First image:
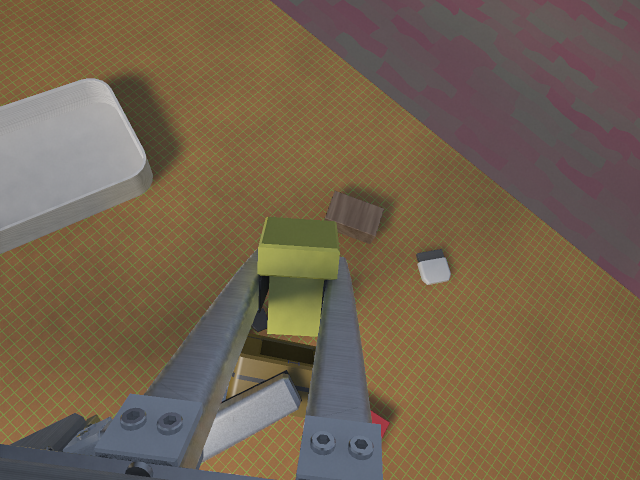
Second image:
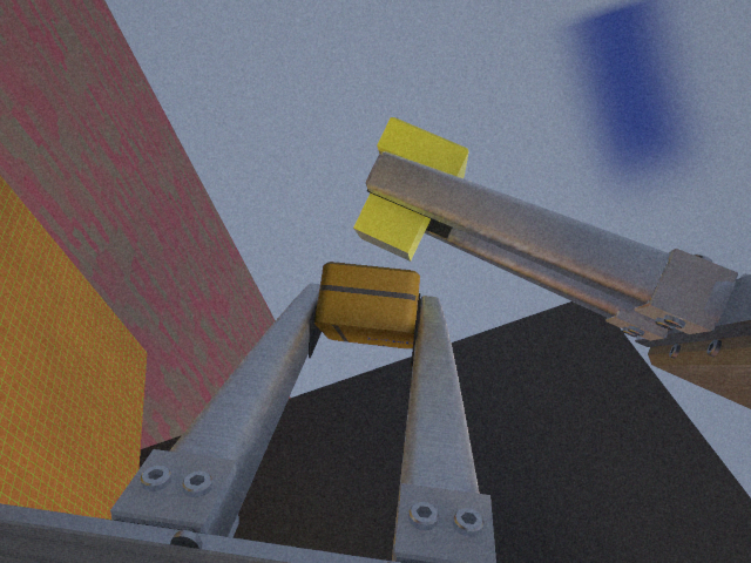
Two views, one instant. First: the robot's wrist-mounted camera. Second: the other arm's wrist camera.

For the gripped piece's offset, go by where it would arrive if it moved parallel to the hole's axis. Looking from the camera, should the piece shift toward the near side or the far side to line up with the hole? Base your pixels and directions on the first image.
Far side
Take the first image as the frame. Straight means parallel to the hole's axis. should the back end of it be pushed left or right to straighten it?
right
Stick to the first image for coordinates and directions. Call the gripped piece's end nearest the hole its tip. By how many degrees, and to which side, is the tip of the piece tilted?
7° to the right
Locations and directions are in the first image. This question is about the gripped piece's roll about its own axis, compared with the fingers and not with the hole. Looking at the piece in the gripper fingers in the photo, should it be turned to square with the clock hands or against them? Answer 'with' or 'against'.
with
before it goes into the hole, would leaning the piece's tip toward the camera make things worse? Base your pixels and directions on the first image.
no
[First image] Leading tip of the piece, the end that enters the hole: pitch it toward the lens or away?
Toward the lens
